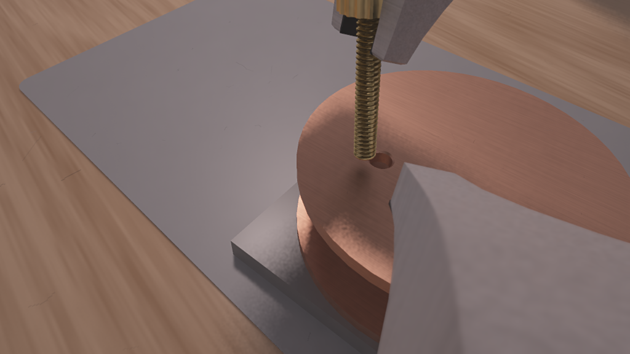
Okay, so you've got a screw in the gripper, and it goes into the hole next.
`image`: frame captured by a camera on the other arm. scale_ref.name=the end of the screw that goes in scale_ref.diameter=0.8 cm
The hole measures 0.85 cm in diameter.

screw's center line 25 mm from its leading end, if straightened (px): [374, 96]
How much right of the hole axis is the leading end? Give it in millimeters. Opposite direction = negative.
-6.1
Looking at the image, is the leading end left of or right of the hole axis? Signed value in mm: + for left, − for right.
6.1
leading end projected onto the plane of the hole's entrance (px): [363, 164]
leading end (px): [364, 154]
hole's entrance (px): [381, 159]
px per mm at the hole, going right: 2.8
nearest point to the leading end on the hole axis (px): [383, 149]
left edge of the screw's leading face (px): [353, 153]
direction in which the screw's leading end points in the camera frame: [0.04, 0.79, 0.61]
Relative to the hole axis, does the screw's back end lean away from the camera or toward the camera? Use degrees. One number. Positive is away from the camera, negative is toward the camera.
7.8
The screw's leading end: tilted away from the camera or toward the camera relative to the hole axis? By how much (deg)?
7.8° toward
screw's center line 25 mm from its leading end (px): [367, 89]
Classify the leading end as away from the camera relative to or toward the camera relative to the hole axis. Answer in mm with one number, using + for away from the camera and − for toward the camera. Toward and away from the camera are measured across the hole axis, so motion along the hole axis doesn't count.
-4.2
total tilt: 9.8°
